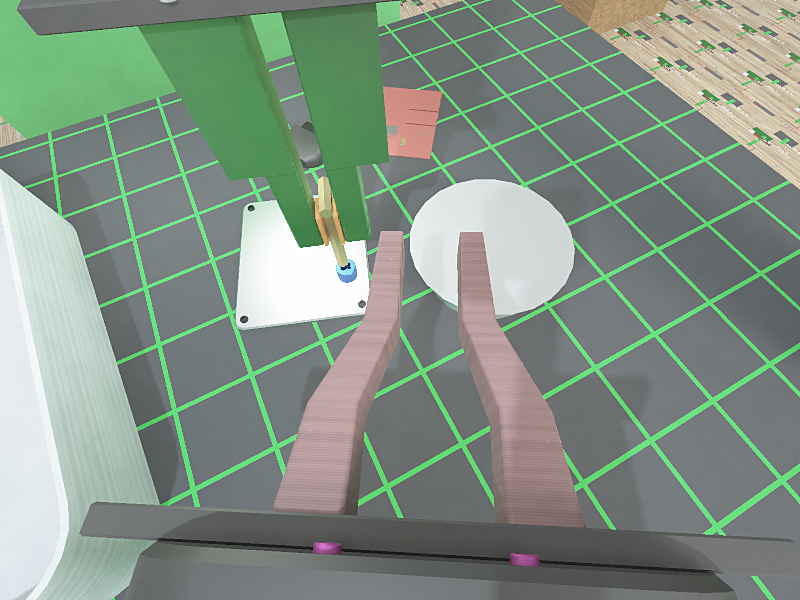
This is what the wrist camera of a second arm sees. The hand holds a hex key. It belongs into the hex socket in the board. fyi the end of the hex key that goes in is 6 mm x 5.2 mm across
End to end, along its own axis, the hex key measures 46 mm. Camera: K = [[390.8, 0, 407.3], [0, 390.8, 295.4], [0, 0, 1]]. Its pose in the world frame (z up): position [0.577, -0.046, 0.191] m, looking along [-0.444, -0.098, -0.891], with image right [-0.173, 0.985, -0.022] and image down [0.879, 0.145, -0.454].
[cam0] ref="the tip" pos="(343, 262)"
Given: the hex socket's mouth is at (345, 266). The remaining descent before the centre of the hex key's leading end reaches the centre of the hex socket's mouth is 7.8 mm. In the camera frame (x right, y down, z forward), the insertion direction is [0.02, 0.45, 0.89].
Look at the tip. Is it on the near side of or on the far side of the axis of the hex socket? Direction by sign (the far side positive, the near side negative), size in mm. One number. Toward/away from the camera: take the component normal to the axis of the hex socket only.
-2
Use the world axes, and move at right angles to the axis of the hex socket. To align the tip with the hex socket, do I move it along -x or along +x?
-x
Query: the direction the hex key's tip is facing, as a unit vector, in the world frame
[0.00, 0.00, -1.00]
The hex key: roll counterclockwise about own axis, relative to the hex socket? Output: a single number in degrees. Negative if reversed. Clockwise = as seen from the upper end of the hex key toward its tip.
0
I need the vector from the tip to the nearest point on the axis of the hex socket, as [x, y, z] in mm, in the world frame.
[-2.2, -0.7, 0.0]
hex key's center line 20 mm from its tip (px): (336, 240)
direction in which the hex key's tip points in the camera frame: [0.02, 0.45, 0.89]
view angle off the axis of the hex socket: 33°
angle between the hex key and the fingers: 0°
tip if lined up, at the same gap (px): (343, 258)
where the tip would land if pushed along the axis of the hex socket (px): (345, 270)
